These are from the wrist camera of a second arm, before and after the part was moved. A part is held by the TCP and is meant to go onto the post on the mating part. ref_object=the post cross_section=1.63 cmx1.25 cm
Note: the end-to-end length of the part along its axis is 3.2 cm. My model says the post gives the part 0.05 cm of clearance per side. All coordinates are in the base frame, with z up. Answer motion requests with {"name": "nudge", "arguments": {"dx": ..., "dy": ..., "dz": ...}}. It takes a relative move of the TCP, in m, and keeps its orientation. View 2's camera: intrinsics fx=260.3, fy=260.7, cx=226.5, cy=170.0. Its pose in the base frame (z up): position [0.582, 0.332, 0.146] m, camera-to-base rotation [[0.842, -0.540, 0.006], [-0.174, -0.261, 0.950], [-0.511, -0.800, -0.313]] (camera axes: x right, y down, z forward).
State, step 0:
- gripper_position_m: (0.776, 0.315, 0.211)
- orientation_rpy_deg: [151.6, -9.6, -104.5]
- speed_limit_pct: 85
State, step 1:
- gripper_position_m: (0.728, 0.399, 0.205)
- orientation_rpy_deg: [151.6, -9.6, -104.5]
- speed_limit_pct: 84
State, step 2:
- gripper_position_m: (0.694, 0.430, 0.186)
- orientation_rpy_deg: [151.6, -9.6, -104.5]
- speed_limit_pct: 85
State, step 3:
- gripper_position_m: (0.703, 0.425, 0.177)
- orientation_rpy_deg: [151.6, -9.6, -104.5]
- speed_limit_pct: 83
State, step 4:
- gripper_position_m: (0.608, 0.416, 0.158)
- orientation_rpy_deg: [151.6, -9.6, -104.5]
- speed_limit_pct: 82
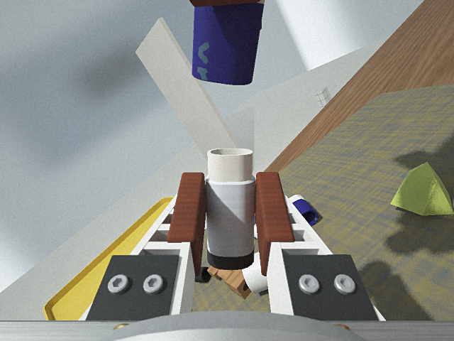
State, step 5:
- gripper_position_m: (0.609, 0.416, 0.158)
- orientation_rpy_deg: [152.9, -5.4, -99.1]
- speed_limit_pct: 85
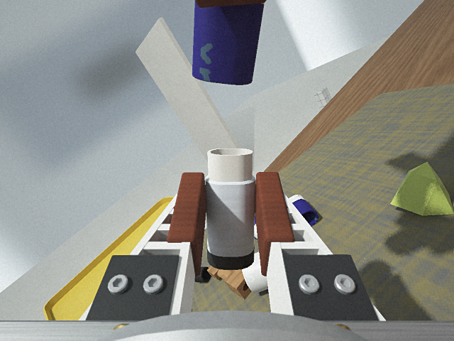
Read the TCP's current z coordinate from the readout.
0.158 m
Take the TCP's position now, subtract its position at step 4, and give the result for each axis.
(0.001, 0.000, 0.000)
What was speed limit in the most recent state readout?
85%
